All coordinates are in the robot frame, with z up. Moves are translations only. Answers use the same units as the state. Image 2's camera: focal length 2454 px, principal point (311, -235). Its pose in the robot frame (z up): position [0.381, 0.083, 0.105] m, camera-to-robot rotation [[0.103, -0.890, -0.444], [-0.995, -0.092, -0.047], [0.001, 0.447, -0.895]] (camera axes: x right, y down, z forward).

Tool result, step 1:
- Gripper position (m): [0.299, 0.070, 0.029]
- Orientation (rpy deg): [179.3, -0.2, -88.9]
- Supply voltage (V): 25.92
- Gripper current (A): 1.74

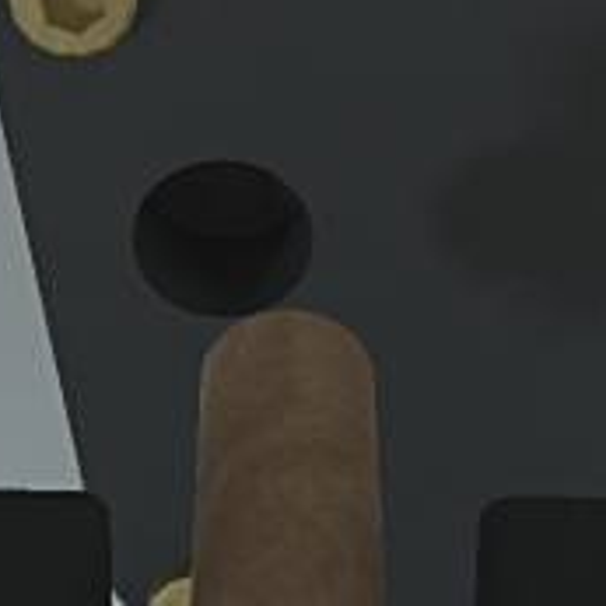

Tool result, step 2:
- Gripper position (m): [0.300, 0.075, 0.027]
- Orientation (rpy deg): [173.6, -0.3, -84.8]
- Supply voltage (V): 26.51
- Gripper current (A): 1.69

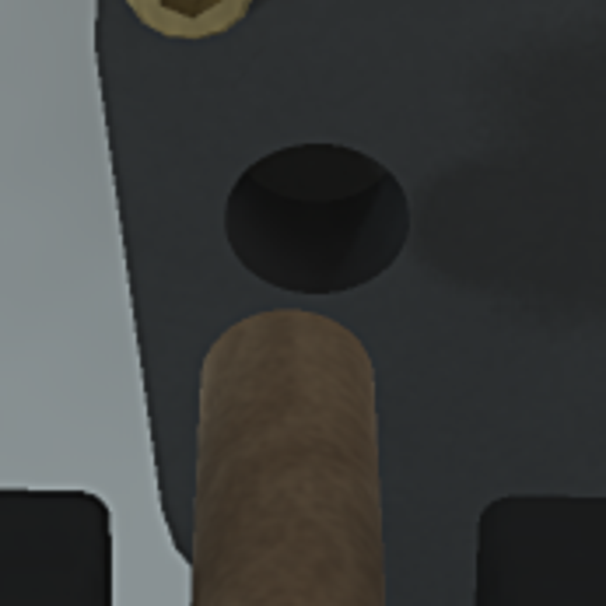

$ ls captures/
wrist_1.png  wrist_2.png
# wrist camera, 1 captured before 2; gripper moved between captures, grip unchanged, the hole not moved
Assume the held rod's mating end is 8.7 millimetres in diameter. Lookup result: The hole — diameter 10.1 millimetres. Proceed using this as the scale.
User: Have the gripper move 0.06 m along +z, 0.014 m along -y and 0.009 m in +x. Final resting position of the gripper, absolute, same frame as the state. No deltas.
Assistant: [0.309, 0.061, 0.087]
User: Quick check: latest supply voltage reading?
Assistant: 26.51 V
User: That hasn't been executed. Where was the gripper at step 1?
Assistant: [0.299, 0.070, 0.029]
